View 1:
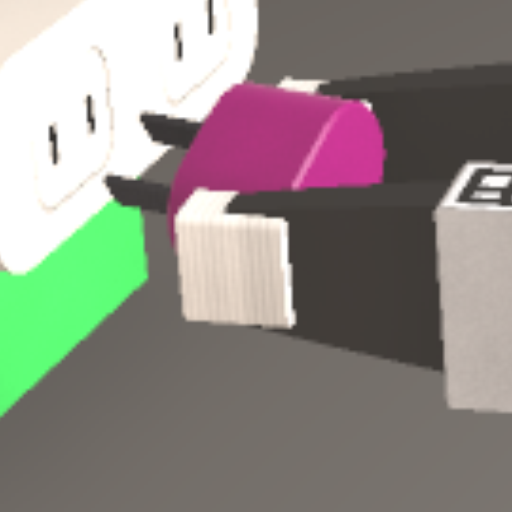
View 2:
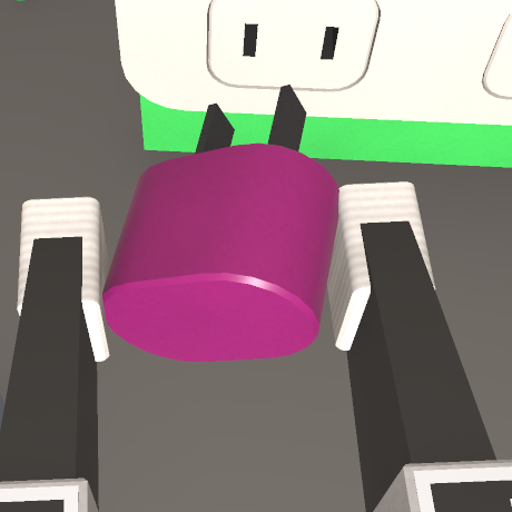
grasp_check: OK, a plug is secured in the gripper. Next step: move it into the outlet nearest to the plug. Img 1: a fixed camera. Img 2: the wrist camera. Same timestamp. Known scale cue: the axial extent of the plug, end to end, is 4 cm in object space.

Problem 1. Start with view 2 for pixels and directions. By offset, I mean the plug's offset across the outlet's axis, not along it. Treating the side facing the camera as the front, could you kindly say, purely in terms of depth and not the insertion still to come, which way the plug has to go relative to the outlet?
Toward the front
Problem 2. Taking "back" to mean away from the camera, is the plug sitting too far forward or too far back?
too far back
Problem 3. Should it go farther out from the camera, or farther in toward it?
Farther in toward the camera, 1.4 mm.
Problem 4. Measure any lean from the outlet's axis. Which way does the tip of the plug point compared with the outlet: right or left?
Right
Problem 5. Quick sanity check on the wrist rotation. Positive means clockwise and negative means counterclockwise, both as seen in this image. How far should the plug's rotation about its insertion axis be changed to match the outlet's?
30°
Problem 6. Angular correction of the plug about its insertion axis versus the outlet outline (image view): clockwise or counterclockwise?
clockwise
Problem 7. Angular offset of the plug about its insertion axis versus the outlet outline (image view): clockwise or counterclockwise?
counterclockwise
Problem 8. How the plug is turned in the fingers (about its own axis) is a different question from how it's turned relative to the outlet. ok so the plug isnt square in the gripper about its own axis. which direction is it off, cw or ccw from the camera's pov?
ccw
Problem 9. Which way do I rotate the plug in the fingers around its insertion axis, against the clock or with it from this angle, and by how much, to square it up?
With the clock, 30°
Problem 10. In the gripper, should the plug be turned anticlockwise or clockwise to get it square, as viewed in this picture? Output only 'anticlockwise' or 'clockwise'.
clockwise
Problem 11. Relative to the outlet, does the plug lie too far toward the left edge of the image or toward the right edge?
It lies too far toward the left edge.
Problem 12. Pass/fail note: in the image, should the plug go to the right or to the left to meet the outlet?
To the right
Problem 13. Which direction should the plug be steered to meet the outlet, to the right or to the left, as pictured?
It should be steered to the right.
